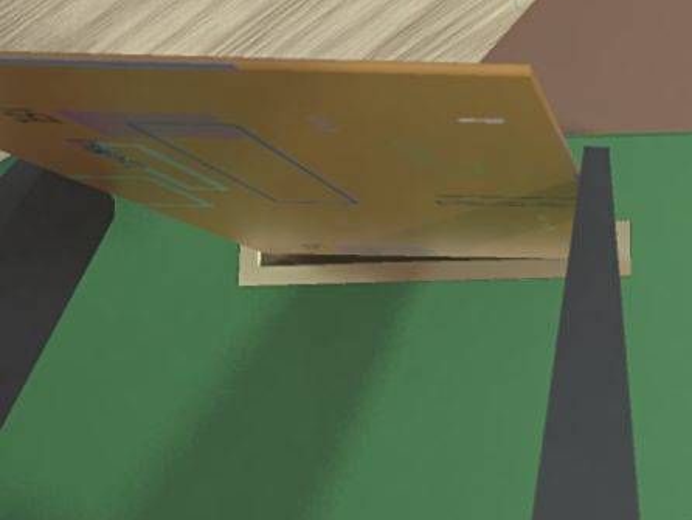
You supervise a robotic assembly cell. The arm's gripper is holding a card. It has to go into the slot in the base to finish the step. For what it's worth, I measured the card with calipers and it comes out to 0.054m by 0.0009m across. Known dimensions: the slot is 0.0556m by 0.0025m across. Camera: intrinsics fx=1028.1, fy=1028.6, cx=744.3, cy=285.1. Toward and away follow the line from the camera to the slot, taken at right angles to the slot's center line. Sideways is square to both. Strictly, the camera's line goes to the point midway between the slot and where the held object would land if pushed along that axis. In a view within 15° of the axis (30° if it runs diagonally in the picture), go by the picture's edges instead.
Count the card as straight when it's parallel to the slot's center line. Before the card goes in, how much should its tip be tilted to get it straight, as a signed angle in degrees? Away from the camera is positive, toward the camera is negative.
-3.2°
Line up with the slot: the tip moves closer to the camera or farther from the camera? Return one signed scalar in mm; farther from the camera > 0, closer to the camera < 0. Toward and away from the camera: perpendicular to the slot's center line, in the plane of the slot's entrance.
+2.2
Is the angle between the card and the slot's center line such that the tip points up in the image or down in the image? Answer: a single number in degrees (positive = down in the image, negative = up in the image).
+1.8
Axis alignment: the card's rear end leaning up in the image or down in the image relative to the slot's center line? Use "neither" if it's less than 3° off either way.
neither
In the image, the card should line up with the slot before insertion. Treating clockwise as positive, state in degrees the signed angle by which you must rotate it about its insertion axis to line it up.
-1.9°
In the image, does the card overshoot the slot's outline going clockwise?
Yes.
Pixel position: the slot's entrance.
[434, 253]
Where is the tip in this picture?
[442, 253]
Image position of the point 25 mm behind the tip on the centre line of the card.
[395, 222]
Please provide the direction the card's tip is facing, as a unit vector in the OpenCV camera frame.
[-0.05, 0.13, 0.99]
